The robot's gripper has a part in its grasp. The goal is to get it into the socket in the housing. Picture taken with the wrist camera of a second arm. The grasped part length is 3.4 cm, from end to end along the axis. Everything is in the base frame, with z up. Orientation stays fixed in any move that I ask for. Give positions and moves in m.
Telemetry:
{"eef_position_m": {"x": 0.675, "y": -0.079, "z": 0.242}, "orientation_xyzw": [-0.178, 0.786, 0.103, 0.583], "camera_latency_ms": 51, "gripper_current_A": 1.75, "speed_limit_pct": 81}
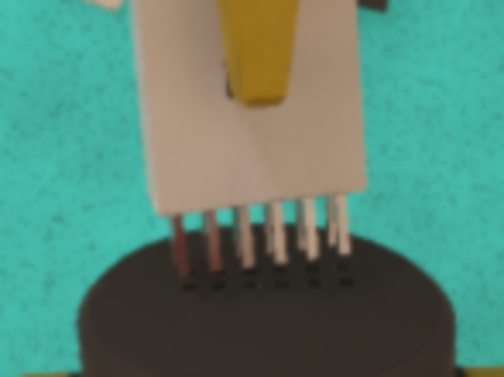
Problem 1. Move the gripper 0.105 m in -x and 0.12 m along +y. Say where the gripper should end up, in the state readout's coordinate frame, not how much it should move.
{"x": 0.570, "y": 0.041, "z": 0.242}
